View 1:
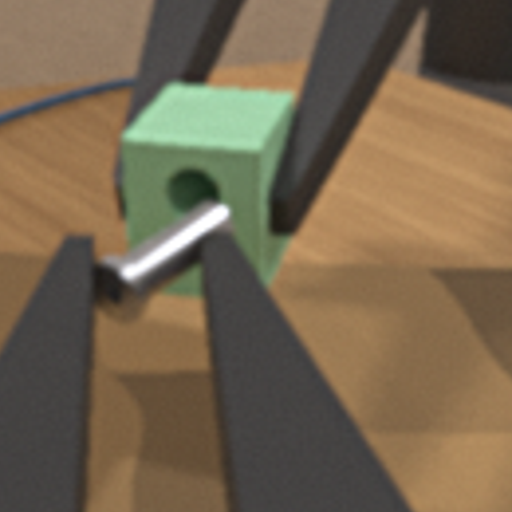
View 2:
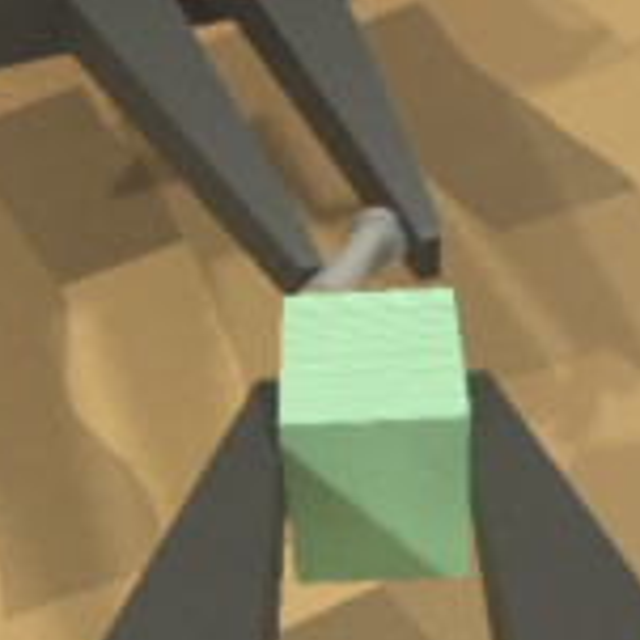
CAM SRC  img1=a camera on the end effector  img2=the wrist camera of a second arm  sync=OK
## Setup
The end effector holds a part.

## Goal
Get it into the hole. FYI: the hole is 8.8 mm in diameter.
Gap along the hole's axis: 9 mm
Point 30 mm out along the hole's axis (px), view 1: (130, 285)
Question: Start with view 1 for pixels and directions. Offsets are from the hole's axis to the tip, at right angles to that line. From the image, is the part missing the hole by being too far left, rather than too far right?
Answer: No
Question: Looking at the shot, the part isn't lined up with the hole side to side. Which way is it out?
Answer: Right
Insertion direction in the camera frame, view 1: [0.31, -0.35, 0.89]
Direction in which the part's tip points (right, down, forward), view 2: [-0.39, 0.45, -0.81]
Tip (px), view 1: (215, 224)
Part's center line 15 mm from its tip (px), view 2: (363, 257)
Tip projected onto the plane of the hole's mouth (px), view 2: (321, 345)
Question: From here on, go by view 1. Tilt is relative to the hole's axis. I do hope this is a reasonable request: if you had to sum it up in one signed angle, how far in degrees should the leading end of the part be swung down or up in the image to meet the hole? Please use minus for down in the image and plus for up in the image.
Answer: -6°
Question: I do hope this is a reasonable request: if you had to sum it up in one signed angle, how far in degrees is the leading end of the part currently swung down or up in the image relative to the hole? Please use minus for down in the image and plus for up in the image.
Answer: +6°
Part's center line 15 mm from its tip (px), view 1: (147, 270)
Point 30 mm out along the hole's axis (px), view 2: (362, 223)
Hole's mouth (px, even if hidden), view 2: (367, 343)
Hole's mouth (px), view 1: (193, 195)
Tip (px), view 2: (322, 305)
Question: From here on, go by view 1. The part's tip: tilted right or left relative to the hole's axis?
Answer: Right
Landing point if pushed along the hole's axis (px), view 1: (231, 198)
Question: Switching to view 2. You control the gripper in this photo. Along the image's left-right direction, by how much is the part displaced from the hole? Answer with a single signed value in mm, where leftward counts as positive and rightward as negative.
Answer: +6 mm
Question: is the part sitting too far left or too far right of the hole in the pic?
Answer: too far left
